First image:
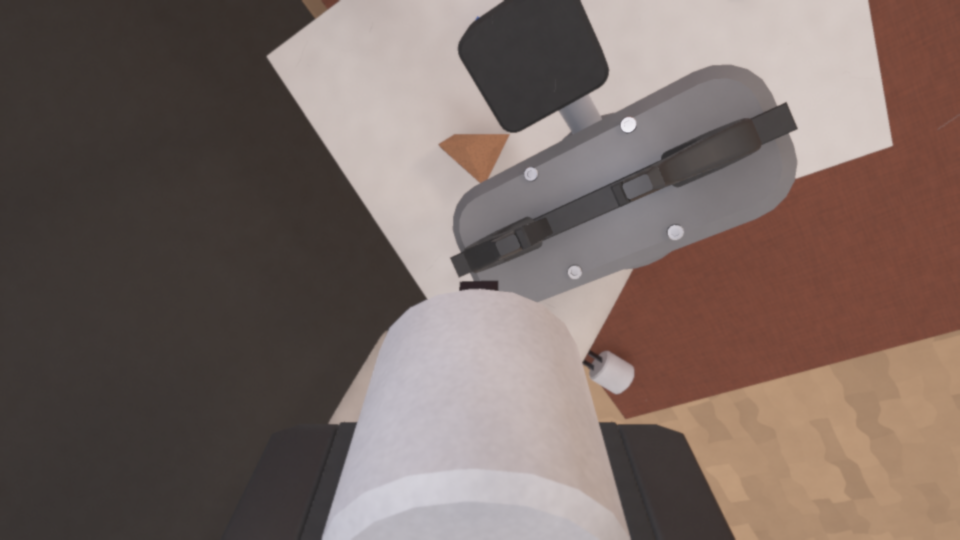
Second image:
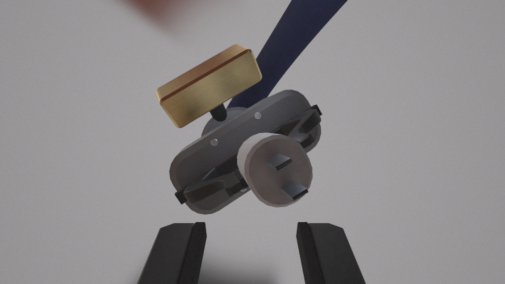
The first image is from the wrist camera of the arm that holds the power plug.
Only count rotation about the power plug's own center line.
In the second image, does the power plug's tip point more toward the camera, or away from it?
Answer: toward
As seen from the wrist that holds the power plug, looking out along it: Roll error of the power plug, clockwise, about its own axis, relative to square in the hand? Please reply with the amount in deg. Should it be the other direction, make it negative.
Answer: -2.2
